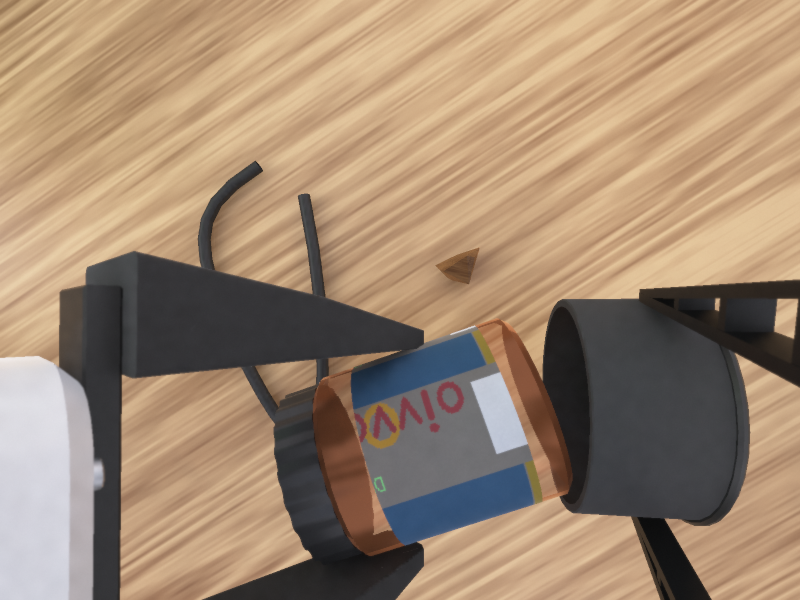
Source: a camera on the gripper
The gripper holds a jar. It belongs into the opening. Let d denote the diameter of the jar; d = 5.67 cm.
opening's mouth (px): (561, 401)
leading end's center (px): (533, 400)
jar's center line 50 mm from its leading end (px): (385, 449)
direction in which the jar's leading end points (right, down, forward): [0.94, -0.33, -0.06]
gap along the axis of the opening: 9.3 mm
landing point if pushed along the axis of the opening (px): (563, 400)
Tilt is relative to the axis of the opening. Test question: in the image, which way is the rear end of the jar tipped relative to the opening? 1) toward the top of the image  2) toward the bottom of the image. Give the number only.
2
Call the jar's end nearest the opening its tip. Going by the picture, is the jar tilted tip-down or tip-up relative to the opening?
tip-up
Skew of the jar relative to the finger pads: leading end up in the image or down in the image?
up
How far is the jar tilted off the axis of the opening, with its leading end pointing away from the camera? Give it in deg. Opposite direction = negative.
0
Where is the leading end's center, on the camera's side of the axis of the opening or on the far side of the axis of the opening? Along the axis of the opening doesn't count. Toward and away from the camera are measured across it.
camera's side
